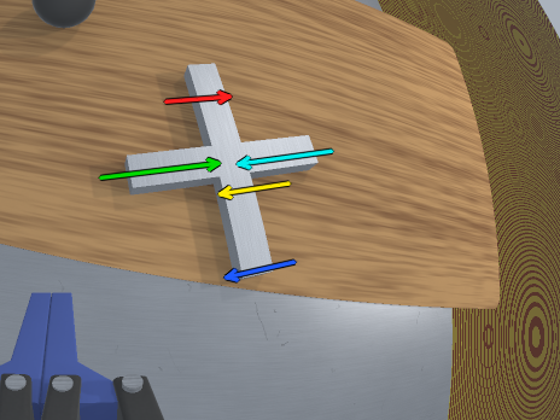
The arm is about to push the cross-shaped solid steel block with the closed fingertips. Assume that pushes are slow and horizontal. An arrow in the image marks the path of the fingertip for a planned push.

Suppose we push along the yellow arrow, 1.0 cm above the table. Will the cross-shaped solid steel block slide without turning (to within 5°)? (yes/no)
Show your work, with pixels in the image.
The push goes from (288, 183) to (220, 194).
In the image, it goes mostly left.
The center of mass is at (227, 163).
The push's line passes below the center of mass.
Pushing left, below the center of mass, turns it clockwise.
Answer: no
